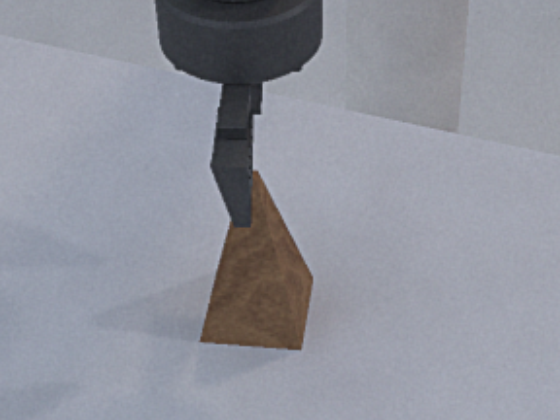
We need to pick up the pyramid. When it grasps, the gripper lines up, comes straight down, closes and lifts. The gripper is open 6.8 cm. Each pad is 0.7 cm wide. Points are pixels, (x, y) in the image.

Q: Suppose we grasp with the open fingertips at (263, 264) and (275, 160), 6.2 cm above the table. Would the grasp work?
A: Yes.
